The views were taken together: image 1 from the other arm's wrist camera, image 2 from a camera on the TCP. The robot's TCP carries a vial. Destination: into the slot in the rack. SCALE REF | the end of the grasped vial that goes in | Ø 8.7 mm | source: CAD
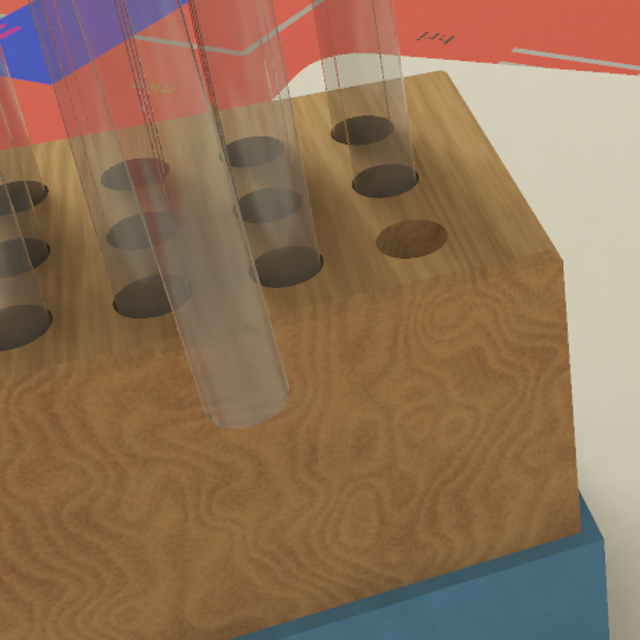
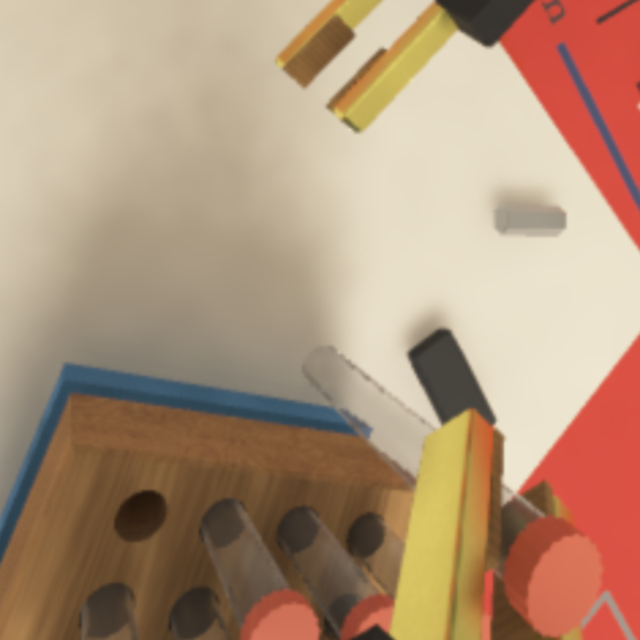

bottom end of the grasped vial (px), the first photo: (249,405)
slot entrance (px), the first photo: (411,238)
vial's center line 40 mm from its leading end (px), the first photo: (140,46)
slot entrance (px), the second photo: (141,516)
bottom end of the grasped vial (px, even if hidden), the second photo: (320,364)
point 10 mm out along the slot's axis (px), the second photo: (145,534)
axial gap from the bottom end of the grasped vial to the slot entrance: 6.4 mm
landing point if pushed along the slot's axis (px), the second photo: (313,359)
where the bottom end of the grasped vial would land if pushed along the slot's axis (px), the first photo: (260,451)
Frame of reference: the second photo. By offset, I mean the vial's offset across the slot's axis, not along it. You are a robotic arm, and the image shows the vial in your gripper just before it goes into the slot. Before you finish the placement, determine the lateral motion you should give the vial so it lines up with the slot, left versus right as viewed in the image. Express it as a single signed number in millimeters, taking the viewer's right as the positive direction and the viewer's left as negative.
-33.0 mm
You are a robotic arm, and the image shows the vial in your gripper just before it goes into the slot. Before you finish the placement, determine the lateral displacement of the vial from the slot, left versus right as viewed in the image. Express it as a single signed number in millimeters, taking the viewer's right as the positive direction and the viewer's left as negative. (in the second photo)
+33.0 mm
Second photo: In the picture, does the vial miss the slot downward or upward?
It misses upward in the picture.
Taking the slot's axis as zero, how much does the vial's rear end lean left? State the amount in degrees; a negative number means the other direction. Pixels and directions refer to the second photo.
-1
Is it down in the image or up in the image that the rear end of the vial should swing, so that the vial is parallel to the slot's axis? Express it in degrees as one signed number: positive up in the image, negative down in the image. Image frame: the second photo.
+6
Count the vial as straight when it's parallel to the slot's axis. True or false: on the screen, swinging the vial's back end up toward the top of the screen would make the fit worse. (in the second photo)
False
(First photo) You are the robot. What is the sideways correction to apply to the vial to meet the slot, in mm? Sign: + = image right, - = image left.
+21.5 mm
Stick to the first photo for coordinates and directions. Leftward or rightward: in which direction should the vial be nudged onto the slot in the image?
Rightward
